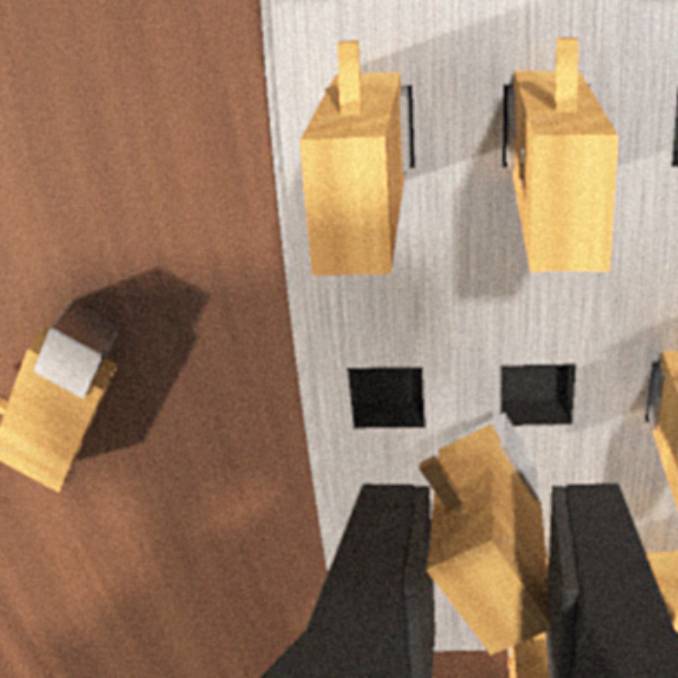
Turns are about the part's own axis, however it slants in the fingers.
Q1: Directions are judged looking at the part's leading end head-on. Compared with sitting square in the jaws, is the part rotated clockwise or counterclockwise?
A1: Clockwise
